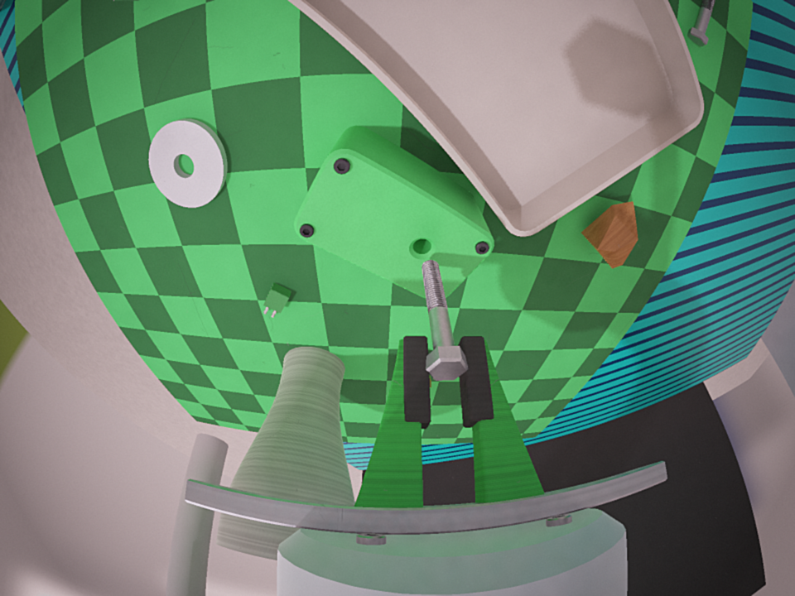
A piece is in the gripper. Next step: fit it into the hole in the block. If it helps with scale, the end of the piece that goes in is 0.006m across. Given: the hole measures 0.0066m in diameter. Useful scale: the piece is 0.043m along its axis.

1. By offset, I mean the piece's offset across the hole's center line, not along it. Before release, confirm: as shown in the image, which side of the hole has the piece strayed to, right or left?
Right

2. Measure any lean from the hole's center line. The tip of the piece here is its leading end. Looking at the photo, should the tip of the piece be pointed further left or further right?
It should be pointed further right.

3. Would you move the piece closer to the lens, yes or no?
Yes

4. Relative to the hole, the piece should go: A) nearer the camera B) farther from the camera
A

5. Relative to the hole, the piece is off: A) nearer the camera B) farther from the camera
B
